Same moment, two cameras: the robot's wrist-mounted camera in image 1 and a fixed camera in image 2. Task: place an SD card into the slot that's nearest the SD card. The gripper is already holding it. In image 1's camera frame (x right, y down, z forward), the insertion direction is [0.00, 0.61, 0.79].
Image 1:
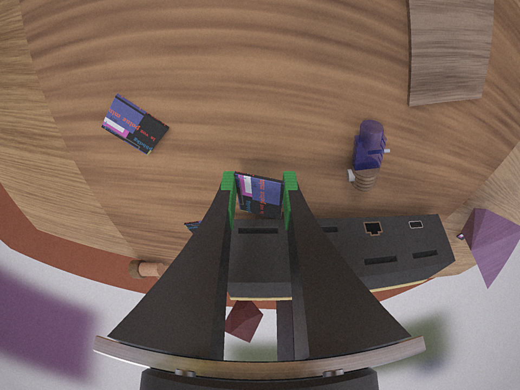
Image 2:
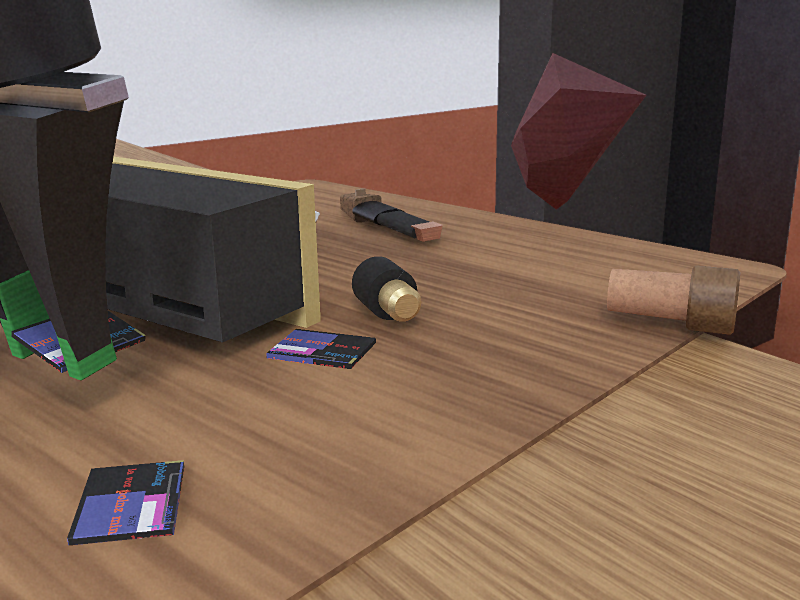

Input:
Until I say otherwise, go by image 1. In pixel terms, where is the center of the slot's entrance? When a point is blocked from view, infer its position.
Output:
(258, 230)
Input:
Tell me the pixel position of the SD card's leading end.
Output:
(260, 213)
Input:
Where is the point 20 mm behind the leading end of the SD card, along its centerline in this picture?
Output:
(259, 192)
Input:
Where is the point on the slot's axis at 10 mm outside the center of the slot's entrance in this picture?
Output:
(258, 222)
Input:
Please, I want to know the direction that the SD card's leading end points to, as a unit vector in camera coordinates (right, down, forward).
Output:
[0.03, 0.59, 0.81]
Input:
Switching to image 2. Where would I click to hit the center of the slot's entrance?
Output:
(176, 307)
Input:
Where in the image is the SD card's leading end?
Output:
(120, 321)
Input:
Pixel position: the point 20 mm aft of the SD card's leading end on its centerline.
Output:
(69, 339)
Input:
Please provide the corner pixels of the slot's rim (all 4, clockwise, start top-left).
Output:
(151, 294), (202, 308), (203, 319), (152, 305)
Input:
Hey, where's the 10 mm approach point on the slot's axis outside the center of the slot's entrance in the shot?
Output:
(154, 315)
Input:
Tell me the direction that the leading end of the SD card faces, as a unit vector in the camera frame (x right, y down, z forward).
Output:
[0.55, -0.27, 0.79]
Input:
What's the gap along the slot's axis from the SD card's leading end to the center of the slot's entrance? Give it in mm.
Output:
22.5 mm
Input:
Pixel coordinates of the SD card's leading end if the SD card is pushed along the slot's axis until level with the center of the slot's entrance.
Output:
(173, 301)
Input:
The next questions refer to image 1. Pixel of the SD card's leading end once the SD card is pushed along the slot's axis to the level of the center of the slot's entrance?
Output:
(260, 232)
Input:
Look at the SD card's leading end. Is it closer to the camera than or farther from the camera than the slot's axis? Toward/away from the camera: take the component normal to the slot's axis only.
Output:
closer
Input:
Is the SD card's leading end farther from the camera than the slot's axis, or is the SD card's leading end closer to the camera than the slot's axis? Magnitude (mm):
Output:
1.7 mm closer
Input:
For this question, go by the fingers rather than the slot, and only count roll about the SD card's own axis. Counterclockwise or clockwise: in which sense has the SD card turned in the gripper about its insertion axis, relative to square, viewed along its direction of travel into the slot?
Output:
Clockwise
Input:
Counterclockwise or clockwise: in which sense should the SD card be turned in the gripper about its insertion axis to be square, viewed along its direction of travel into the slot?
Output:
Counterclockwise
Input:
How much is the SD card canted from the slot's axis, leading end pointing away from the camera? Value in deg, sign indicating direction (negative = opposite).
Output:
1.4
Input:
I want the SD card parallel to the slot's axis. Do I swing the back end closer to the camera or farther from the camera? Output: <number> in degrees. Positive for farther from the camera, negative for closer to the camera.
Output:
1.4
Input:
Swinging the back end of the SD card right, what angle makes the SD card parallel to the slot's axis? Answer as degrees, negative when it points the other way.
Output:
1.6
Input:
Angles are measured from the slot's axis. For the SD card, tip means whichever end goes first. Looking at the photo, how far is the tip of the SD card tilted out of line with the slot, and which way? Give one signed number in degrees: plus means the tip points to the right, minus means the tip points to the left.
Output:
1.6°
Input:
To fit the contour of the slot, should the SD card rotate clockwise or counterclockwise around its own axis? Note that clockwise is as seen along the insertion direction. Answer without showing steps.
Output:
counterclockwise
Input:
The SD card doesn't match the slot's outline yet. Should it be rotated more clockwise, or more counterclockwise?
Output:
It should be rotated more counterclockwise.
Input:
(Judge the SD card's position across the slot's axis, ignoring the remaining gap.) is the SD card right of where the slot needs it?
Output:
yes
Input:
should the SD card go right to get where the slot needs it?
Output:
no
